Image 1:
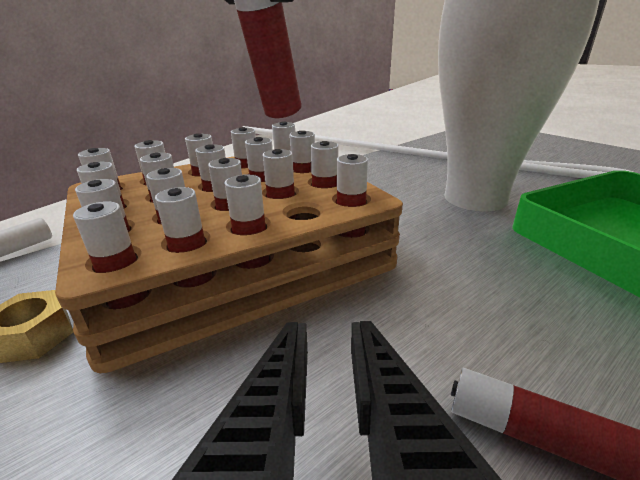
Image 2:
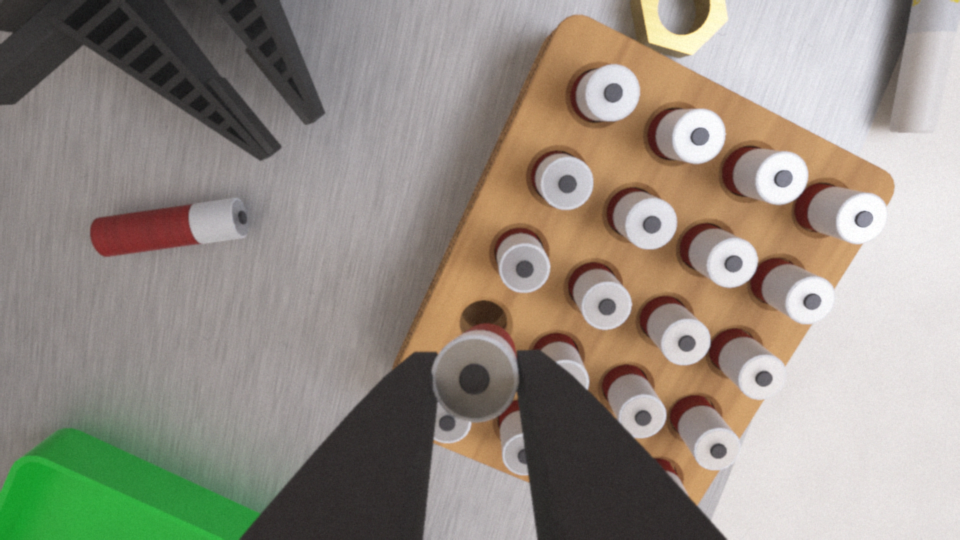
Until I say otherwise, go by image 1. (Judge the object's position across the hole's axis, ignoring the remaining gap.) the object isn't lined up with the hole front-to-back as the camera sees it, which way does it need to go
back, away from the camera

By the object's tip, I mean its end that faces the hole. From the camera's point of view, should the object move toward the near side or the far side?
Toward the far side.

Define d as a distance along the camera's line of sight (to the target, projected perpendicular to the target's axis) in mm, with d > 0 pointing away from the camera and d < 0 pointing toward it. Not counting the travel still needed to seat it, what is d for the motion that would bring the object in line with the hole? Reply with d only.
7

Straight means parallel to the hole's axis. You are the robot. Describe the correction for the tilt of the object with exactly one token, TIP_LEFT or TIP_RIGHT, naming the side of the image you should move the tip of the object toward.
TIP_LEFT

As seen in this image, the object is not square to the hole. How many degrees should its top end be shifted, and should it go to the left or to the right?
8.4 degrees, to the right

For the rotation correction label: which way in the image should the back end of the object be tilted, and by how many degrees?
Right, 8.4°

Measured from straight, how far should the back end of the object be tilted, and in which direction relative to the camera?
15.3°, away from the camera

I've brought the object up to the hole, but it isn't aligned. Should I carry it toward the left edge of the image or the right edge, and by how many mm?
The right edge, 6 mm
